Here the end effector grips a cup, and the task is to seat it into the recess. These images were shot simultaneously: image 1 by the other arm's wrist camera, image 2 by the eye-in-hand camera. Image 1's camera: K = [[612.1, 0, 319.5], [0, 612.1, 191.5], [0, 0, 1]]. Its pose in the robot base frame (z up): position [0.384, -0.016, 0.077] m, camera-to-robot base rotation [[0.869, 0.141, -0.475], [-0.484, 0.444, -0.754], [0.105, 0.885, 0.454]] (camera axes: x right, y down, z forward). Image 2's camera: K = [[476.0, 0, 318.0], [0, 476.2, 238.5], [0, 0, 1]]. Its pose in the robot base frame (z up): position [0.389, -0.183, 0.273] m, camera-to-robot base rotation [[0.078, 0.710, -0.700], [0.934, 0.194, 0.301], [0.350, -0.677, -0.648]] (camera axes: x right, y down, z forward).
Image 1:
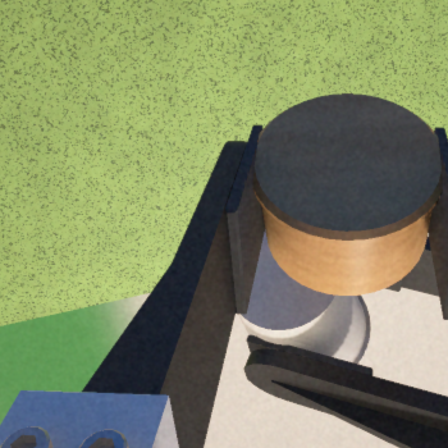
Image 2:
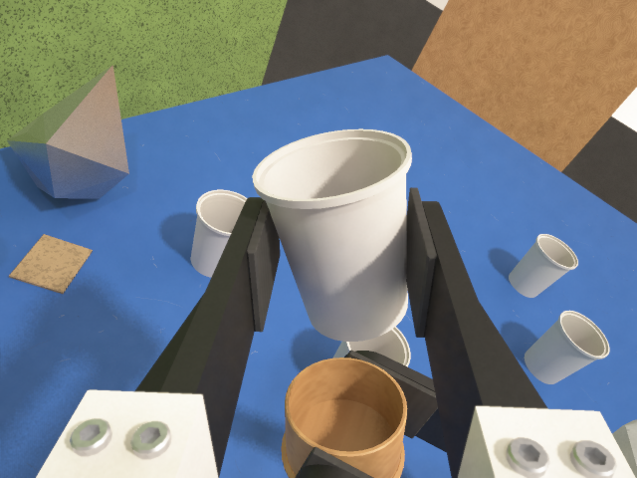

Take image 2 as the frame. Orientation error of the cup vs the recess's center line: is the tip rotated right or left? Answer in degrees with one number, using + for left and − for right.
-11.1
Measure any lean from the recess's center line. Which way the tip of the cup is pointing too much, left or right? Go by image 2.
It points too much to the right.
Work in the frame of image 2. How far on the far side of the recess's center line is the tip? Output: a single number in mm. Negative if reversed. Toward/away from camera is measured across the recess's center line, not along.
+16.4
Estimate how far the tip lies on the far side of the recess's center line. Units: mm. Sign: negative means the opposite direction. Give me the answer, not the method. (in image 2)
+16.4
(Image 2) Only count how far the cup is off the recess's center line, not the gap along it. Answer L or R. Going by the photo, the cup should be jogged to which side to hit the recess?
L
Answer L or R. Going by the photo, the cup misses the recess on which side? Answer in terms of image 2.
R
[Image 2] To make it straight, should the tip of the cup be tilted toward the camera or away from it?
The tip should be tilted 4.1° toward the camera.
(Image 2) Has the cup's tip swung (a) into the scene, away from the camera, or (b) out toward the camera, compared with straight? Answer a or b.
a
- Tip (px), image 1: [283, 273]
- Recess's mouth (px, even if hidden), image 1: [346, 226]
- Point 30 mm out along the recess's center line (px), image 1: [344, 292]
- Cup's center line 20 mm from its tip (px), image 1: [296, 299]
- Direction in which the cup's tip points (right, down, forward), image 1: [-0.13, -0.49, -0.86]
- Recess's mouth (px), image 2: [345, 400]
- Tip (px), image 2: [357, 304]
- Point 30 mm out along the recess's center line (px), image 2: [350, 324]
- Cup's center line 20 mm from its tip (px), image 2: [347, 252]
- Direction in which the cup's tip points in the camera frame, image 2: [0.18, 0.82, 0.54]
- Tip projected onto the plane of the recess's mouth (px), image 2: [353, 362]
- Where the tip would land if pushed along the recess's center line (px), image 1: [276, 218]
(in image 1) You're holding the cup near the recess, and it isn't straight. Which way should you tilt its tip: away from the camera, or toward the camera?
away
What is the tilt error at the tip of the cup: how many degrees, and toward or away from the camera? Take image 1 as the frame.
9.5° toward the camera
